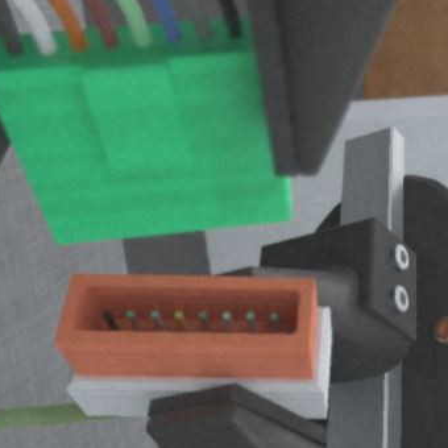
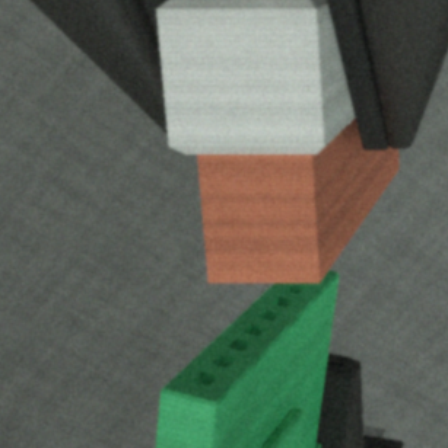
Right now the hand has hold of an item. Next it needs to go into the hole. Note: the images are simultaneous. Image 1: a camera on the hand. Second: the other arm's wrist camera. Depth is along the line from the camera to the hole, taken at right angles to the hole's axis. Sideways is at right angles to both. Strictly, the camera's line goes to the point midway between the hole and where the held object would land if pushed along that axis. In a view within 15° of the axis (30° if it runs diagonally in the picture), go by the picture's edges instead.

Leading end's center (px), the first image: (177, 216)
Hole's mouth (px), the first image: (188, 309)
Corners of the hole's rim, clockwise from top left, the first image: (82, 285), (300, 289), (296, 334), (70, 330)
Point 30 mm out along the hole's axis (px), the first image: (138, 182)
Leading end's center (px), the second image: (262, 322)
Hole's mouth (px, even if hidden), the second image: (319, 216)
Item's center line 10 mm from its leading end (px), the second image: (251, 406)
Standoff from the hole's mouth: 11.6 mm
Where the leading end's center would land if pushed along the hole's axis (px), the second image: (254, 214)
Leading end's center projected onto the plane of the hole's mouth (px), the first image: (192, 261)

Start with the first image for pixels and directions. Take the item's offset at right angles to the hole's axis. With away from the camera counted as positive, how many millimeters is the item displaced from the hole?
6.2 mm

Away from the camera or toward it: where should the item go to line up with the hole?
Toward it

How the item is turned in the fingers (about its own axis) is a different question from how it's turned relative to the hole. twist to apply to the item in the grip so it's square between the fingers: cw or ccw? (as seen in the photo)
cw

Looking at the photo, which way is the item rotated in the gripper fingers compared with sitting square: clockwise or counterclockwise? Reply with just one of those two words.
counterclockwise

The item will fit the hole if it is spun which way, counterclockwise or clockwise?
clockwise

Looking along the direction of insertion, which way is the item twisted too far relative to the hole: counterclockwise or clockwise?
counterclockwise

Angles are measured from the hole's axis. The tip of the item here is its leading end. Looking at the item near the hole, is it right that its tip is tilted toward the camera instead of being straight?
Yes

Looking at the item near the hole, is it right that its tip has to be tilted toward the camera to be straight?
No

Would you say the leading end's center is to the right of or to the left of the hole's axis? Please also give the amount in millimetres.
2.5 mm right

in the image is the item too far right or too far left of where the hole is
too far right
